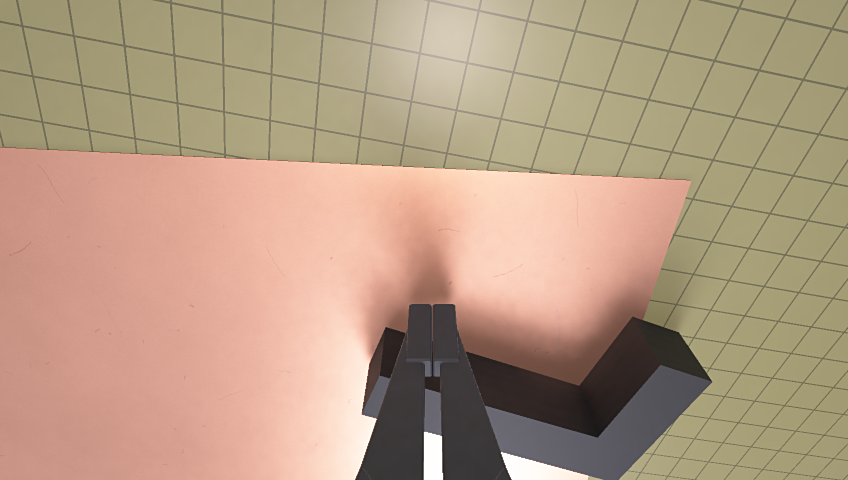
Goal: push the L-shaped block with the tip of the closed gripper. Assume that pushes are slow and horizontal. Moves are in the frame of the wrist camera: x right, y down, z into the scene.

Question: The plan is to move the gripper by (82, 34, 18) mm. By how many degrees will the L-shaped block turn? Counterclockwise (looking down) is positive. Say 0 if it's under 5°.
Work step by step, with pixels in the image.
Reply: The push goes from (432, 311) to (650, 394).
In the image, it goes mostly right.
The center of mass is at (538, 400). Projected to the push's height, it's at (535, 386).
The push's line passes above the center of mass.
Pushing right, above the center of mass, turns it clockwise.
Answer: -18

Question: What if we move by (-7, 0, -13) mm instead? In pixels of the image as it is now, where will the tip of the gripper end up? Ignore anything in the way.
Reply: (410, 318)
